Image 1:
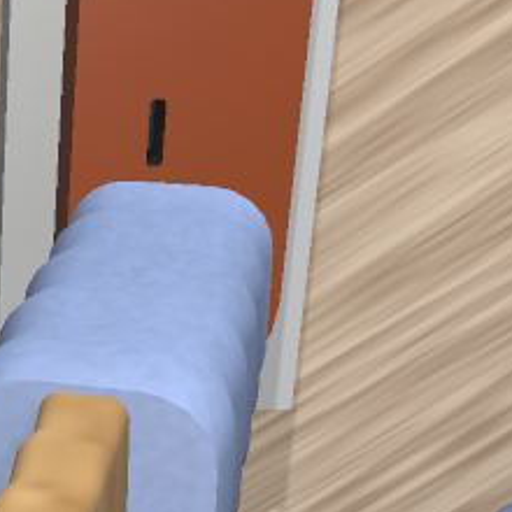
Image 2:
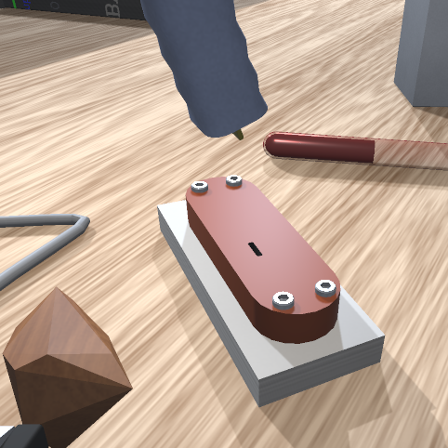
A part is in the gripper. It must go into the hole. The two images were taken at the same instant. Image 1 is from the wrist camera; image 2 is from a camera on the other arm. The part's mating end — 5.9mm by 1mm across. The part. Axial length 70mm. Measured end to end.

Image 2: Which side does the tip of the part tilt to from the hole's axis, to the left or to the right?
Right
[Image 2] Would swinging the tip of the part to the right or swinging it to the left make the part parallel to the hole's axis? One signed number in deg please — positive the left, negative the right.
17
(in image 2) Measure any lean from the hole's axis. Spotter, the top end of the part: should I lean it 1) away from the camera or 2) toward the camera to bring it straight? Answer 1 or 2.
1
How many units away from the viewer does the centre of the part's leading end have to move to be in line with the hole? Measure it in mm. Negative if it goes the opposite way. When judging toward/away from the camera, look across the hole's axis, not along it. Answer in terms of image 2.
3.4
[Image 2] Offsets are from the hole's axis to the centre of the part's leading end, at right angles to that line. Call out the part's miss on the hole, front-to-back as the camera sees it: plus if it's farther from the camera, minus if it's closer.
-3.4 mm
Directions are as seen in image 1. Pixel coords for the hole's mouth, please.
[156, 133]
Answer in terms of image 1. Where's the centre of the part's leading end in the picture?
[176, 266]
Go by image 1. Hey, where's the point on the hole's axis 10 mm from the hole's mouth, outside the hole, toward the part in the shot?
[178, 162]
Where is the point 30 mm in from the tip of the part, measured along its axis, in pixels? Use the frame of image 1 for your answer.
[103, 462]
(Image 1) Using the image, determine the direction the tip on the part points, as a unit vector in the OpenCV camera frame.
[0.29, -0.34, 0.90]
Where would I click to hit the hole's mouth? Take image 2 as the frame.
[255, 249]
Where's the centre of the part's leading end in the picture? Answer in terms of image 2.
[236, 134]
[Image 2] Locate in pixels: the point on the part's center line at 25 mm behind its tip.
[189, 12]
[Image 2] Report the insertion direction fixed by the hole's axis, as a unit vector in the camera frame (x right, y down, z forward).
[-0.06, 0.79, 0.60]
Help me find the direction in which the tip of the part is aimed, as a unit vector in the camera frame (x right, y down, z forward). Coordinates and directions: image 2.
[0.21, 0.66, 0.72]
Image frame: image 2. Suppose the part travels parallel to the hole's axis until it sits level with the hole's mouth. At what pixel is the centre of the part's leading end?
[241, 257]
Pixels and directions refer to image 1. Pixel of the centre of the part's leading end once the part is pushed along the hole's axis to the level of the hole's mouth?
[106, 152]
